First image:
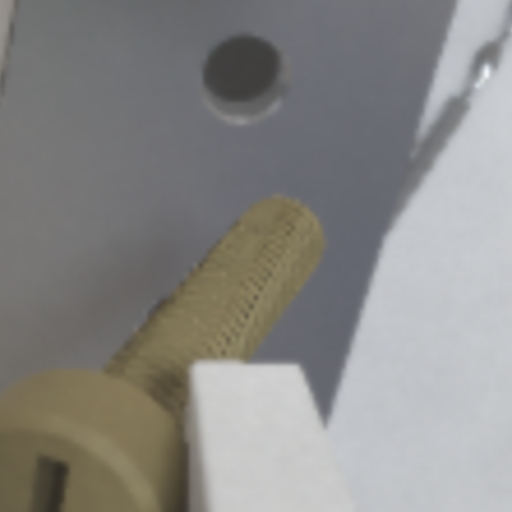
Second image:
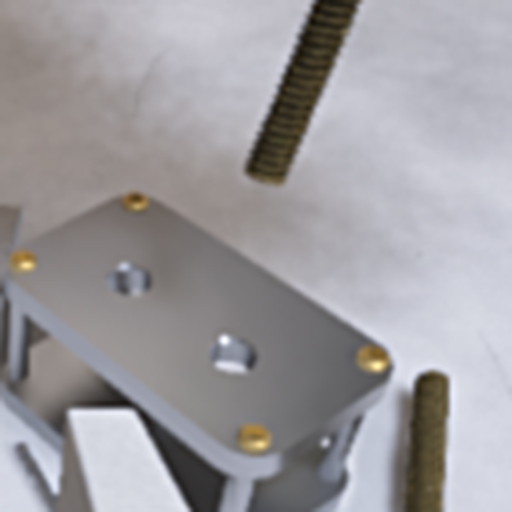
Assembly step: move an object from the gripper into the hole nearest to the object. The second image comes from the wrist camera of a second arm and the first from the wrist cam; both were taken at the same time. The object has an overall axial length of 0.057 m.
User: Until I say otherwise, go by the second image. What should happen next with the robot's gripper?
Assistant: Tilt the object's rear end 10° left and 19° towards the camera, pivoting on its tip. Shift the object 2.2 mm right and 1.2 mm towards the camera. Then guide it straight in.
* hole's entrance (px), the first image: (244, 78)
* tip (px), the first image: (281, 238)
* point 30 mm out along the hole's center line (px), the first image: (273, 170)
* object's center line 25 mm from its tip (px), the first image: (196, 342)
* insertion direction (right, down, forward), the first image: [0.00, -0.48, 0.88]
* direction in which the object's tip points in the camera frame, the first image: [0.36, -0.43, 0.83]
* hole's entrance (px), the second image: (233, 354)
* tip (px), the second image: (263, 177)
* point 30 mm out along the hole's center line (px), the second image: (263, 233)
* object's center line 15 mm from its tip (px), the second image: (299, 91)
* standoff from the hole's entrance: 40.8 mm
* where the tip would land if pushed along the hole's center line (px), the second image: (223, 348)
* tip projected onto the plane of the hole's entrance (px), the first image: (240, 101)
